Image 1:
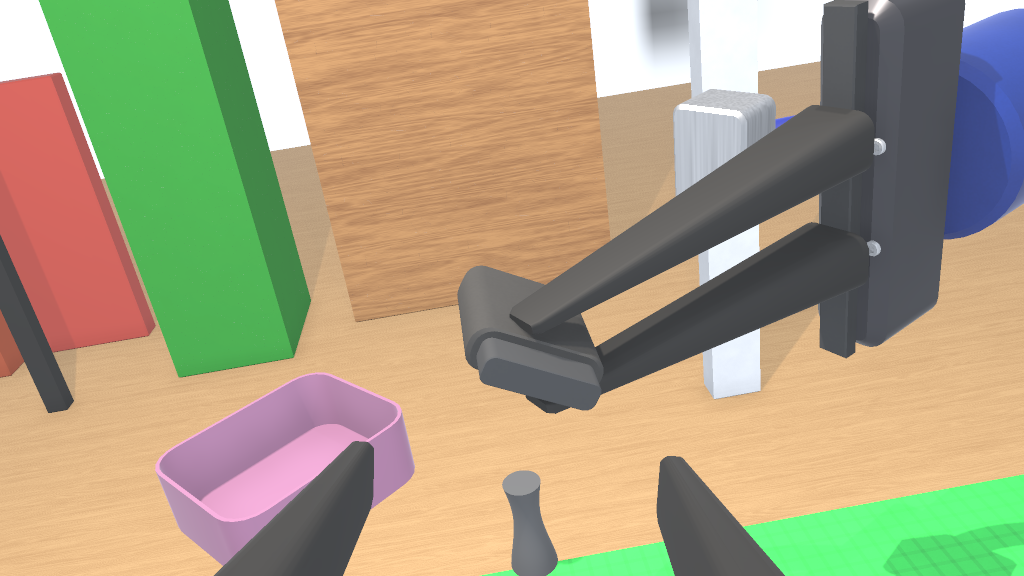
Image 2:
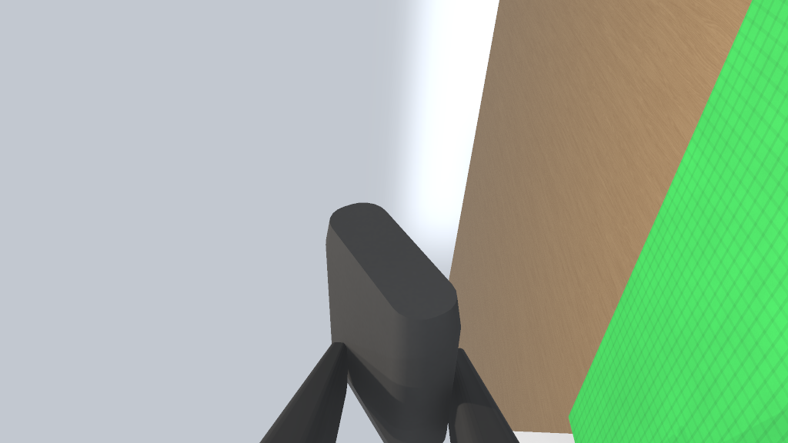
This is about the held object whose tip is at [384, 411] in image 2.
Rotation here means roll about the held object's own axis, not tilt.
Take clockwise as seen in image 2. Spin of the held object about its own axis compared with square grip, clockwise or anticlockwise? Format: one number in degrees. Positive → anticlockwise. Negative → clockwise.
32
